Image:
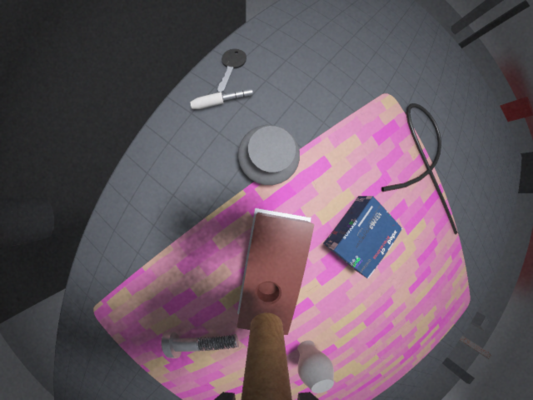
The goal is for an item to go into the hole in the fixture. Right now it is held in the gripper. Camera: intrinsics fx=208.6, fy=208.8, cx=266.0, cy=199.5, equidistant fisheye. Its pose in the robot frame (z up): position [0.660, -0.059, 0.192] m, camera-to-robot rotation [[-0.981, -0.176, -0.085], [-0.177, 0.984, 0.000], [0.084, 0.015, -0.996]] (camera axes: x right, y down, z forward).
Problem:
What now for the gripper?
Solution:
Move the item 1.3 mm to the right and 7.7 mm further from the camera. Then guide it straight in.
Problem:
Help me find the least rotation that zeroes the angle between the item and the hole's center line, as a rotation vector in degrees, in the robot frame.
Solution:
[0, 0, 0]
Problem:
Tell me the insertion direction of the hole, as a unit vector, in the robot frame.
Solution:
[-0.09, 0.00, -1.00]
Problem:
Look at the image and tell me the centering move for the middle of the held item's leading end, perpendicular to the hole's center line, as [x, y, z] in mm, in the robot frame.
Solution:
[-2.7, 7.3, 0.2]
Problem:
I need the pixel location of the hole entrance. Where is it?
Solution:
(268, 293)
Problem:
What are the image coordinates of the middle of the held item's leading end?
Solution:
(266, 323)
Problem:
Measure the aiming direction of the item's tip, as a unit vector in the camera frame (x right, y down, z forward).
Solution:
[0.00, 0.00, 1.00]
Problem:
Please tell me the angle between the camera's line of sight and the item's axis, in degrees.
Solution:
34.0
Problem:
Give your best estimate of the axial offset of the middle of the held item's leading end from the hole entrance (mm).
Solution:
58.3
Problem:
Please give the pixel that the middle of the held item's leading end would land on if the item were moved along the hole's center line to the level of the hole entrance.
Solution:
(266, 285)
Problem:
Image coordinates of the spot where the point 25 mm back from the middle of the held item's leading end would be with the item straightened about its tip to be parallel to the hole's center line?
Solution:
(266, 351)
